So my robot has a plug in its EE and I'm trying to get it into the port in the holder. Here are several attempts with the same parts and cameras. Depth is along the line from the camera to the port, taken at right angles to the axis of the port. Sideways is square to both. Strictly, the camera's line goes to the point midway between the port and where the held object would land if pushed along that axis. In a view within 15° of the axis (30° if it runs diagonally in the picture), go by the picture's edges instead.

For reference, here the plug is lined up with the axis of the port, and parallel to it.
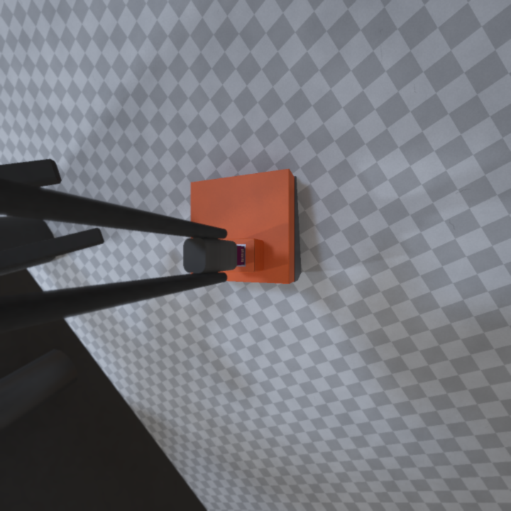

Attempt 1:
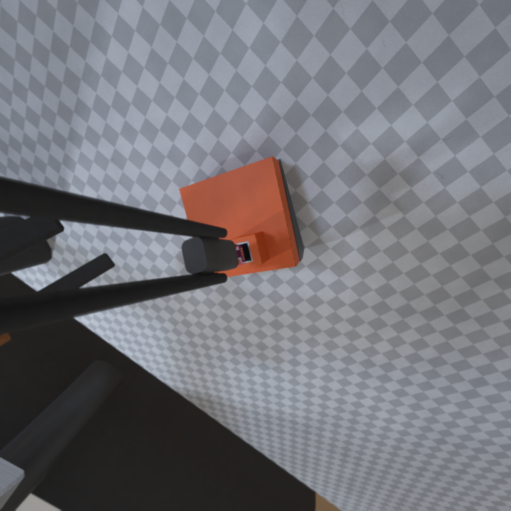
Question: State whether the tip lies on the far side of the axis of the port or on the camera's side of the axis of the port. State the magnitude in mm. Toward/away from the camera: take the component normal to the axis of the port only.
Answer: 0.1 mm to the camera's side

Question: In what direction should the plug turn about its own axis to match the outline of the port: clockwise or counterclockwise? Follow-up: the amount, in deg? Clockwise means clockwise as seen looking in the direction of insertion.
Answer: 5 degrees clockwise

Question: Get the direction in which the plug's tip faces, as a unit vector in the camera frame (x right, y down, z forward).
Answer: [0.36, 0.00, 0.93]
